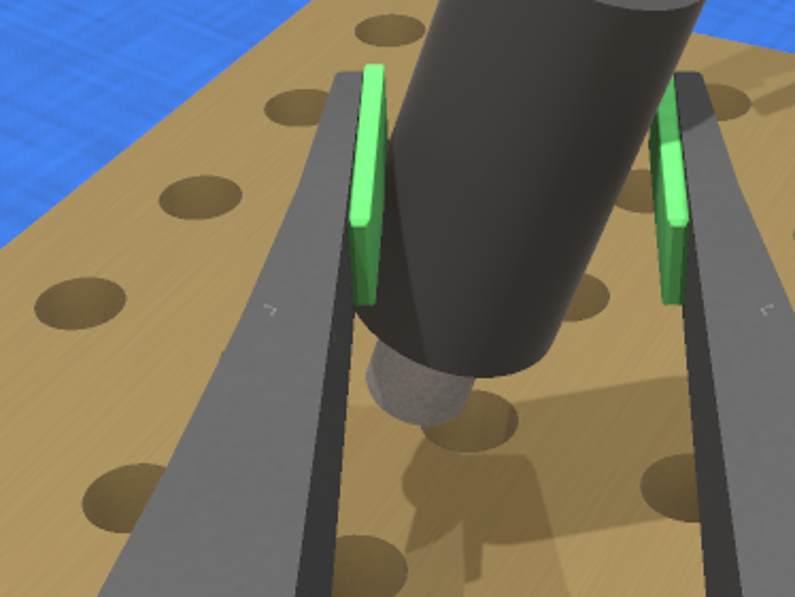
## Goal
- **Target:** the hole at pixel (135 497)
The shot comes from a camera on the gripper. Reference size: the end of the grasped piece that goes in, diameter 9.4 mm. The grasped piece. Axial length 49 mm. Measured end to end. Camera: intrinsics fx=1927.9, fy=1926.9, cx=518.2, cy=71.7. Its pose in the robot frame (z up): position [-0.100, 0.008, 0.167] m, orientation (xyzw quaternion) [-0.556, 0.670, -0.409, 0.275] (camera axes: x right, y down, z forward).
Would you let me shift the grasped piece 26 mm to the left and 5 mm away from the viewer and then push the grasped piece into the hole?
No. Tilt the grasped piece's tail end 17 degrees to the left and 8 degrees away from the viewer, pivoting on its leading end. Then make that move, and guide it straight in.
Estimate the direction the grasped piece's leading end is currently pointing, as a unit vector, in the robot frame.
[0.10, 0.21, -0.97]
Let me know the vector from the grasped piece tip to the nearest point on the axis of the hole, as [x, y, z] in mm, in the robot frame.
[6.9, 25.5, -2.3]
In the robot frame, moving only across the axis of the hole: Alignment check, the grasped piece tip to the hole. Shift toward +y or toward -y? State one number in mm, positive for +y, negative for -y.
25
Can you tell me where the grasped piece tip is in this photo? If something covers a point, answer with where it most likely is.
(414, 389)
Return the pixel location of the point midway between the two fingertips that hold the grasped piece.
(518, 104)
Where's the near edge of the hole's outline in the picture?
(134, 533)
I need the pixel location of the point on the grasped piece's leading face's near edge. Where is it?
(418, 425)
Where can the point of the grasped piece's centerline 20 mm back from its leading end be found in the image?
(481, 222)
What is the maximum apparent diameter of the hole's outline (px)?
106 px
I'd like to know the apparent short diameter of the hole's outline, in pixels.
68 px
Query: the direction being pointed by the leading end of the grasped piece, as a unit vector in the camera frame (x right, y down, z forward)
[-0.31, 0.79, 0.53]
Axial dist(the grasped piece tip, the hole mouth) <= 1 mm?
No
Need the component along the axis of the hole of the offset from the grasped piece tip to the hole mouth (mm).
13 mm
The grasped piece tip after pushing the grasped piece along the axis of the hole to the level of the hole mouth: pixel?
(418, 503)
